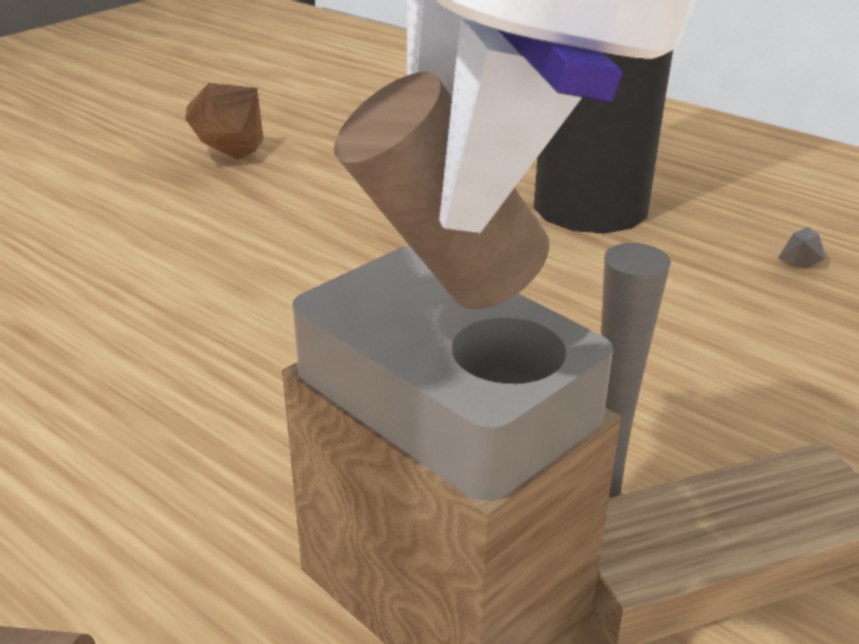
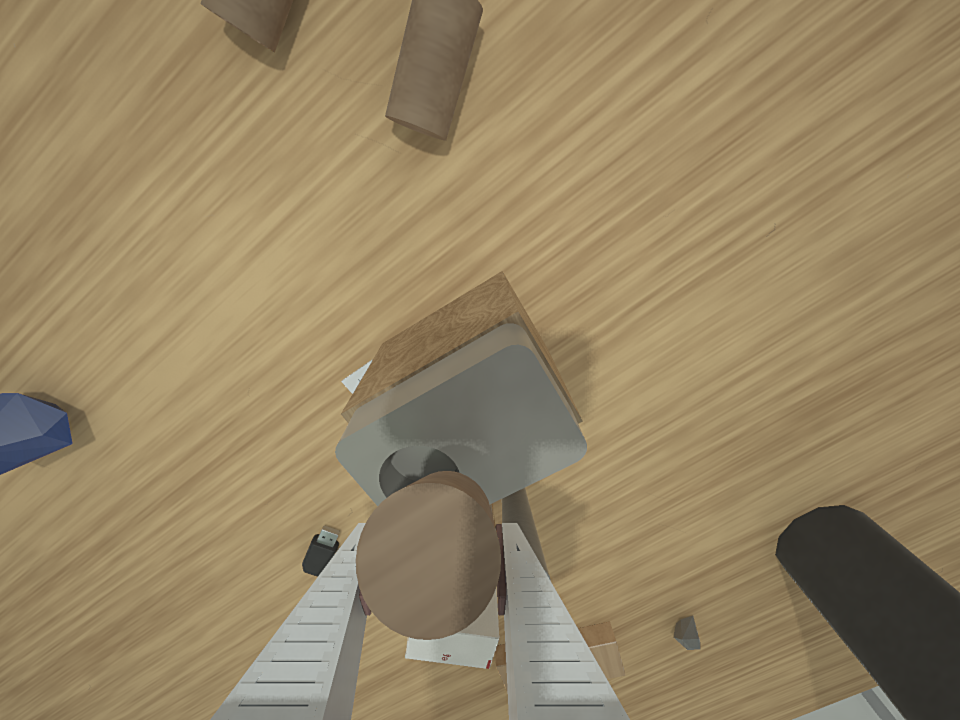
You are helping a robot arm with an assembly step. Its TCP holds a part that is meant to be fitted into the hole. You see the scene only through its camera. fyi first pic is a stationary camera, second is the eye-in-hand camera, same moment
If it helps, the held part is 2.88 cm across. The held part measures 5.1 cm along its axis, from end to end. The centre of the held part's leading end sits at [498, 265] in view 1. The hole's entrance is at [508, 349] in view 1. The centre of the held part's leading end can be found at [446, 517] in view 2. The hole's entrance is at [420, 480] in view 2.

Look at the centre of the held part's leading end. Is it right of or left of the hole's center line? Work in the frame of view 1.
Left
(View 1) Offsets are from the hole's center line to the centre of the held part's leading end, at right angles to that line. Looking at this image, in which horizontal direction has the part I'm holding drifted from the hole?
To the left.
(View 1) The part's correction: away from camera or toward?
Toward the camera.
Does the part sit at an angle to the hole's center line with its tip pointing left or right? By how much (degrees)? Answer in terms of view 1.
Right, 32°
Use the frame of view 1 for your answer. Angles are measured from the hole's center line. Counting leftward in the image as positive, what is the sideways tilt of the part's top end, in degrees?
32°
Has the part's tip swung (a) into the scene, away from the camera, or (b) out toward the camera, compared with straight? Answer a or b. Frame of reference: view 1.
a
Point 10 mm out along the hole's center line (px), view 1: [510, 316]
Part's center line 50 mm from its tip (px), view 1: [388, 119]
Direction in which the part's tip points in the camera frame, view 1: [0.54, 0.62, 0.57]
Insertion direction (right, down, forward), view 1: [-0.01, 0.83, 0.56]
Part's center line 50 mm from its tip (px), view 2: [428, 557]
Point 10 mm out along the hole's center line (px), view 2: [416, 499]
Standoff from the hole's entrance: 19.0 mm
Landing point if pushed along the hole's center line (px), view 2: [449, 479]
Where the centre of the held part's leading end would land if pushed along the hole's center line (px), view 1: [495, 327]
